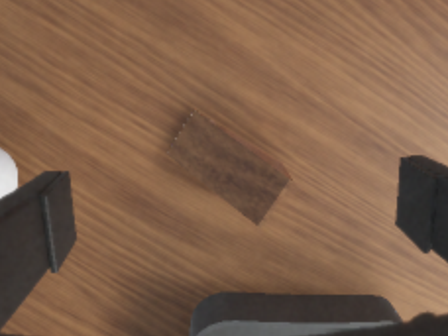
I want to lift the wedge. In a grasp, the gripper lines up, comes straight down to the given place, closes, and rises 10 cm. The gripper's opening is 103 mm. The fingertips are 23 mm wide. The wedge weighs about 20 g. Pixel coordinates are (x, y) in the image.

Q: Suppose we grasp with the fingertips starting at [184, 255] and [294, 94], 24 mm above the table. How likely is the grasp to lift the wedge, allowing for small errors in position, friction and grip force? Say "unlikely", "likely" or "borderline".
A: likely
